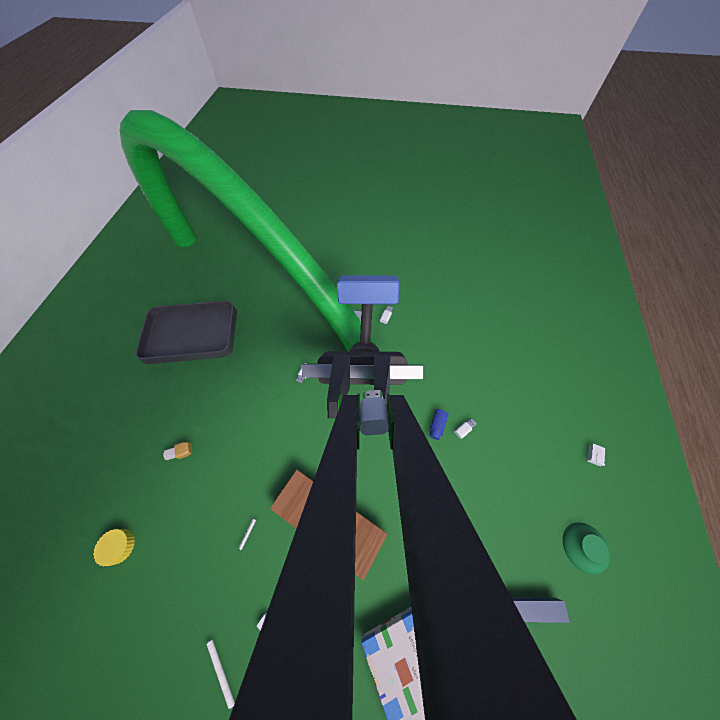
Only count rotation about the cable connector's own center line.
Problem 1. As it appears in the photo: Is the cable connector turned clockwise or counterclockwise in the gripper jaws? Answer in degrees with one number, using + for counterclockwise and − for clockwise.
6
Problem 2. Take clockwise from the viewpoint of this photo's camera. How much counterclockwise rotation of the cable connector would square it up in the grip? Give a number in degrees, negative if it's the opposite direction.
-6
